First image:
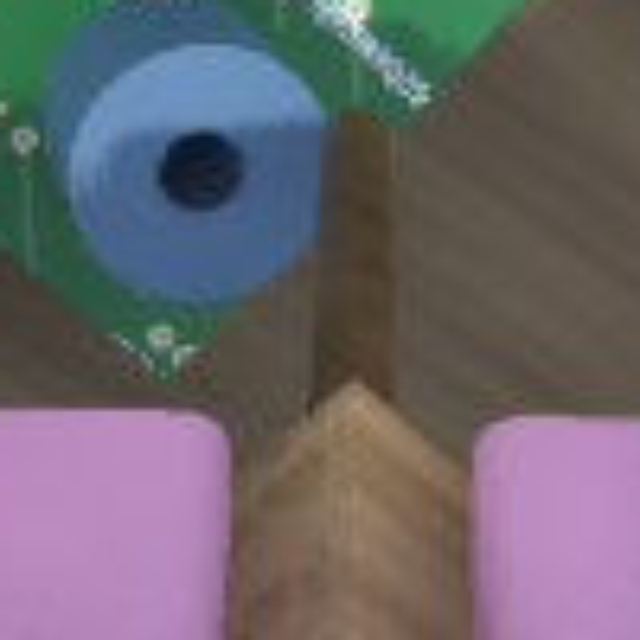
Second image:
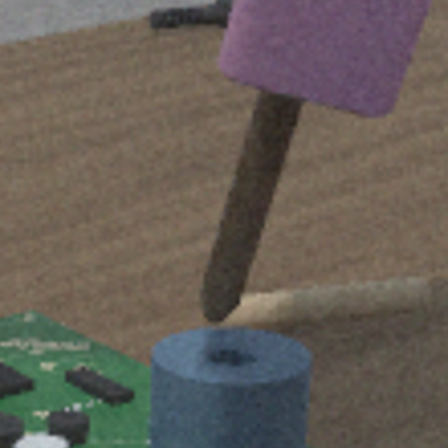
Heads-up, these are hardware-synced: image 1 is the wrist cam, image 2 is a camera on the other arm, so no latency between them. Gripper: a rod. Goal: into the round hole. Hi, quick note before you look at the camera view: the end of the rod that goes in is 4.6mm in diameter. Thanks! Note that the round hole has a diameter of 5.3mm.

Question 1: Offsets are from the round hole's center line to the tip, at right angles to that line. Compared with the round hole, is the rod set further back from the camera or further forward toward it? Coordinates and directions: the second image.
Further back
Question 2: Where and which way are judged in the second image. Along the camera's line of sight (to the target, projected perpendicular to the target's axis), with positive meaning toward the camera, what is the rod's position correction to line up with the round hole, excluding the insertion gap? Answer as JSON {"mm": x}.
{"mm": 10}
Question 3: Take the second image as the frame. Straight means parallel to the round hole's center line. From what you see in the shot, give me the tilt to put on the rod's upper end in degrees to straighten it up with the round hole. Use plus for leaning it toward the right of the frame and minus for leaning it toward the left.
-12°
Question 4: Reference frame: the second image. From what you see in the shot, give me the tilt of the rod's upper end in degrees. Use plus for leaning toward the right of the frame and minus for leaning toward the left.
12°
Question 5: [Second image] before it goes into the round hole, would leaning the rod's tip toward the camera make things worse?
no
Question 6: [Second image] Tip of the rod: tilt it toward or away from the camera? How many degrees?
Toward, 16°
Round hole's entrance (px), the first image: (203, 174)
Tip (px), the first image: (358, 120)
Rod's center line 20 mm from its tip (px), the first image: (355, 302)
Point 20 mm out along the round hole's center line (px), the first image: (274, 289)
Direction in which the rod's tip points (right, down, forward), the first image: [-0.04, -0.50, 0.86]
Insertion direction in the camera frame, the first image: [-0.31, -0.29, 0.91]
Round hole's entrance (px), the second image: (231, 354)
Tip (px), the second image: (213, 316)
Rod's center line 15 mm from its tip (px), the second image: (248, 202)
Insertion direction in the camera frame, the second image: [0.00, 0.88, 0.48]
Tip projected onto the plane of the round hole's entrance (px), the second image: (213, 321)
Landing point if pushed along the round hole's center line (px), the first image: (356, 118)
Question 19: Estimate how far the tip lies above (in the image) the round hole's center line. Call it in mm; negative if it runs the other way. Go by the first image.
+3
